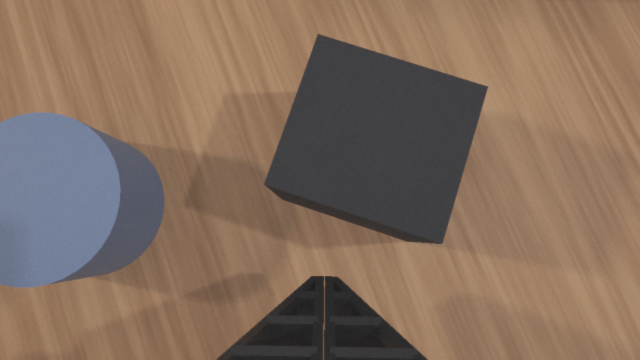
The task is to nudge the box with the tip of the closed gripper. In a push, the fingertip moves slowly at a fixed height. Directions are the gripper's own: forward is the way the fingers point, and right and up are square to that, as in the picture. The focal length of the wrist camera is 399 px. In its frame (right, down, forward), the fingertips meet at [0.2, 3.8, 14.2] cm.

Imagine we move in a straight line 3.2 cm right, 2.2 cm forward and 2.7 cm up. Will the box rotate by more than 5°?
Yes

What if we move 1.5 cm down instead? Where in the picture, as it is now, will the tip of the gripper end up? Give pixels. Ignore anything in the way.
[324, 315]

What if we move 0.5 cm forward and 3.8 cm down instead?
[323, 343]

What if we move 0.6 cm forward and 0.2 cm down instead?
[324, 279]
